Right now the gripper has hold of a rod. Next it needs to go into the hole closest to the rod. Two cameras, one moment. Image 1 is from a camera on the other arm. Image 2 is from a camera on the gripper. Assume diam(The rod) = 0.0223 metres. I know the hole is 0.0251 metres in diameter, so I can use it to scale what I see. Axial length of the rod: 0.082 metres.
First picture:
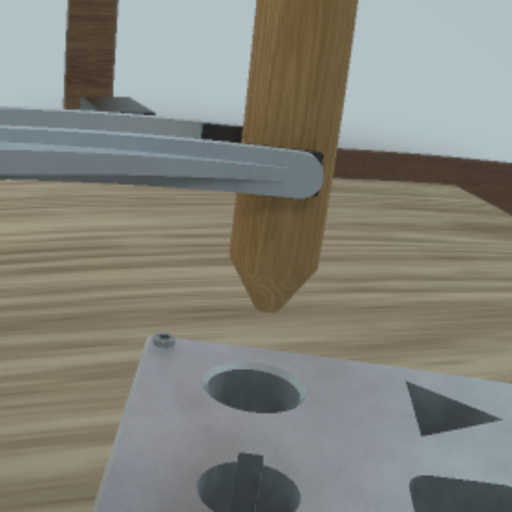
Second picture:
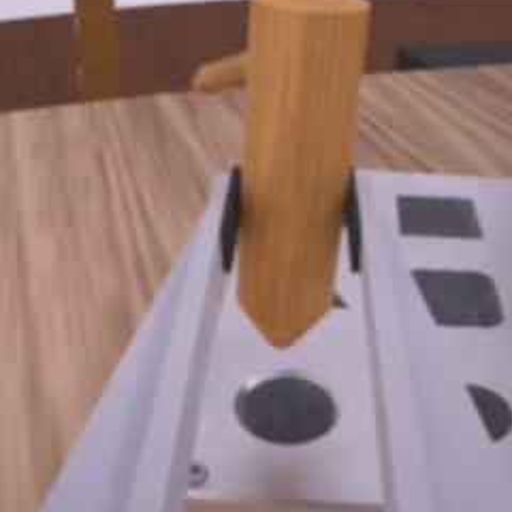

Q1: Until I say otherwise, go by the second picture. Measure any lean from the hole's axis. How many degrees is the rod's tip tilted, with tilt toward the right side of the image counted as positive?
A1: -3°
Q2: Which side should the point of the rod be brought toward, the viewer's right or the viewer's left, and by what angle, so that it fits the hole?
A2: The viewer's right, 3°
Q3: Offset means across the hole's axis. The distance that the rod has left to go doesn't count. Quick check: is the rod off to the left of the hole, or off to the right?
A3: It's off to the left.
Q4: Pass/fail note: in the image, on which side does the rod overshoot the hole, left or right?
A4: Left
